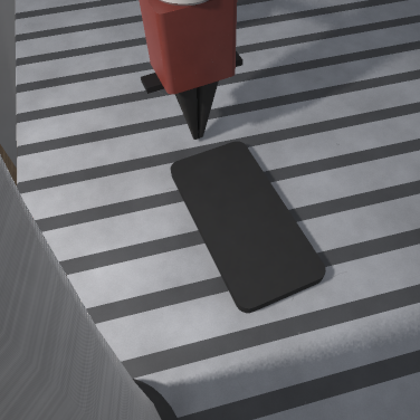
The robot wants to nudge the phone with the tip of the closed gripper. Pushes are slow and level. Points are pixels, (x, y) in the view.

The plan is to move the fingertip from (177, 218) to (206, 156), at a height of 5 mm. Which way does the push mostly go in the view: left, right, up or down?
up

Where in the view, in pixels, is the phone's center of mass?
(241, 217)

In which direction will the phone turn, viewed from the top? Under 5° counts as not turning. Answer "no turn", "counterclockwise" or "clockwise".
clockwise
